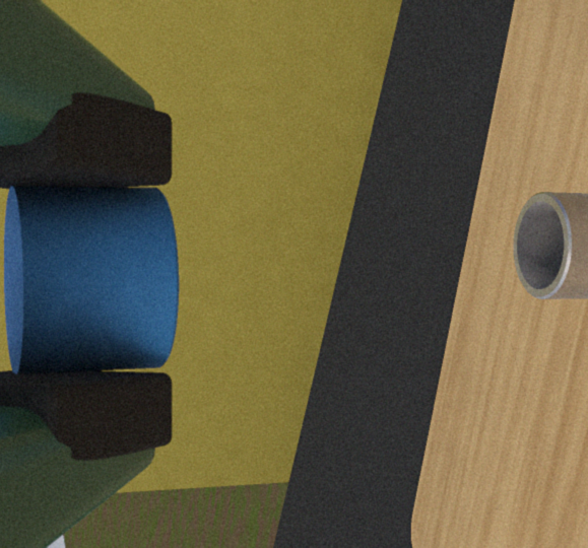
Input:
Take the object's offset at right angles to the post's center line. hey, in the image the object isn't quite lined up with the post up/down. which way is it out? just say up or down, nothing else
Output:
down
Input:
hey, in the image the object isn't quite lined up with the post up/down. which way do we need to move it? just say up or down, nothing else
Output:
up
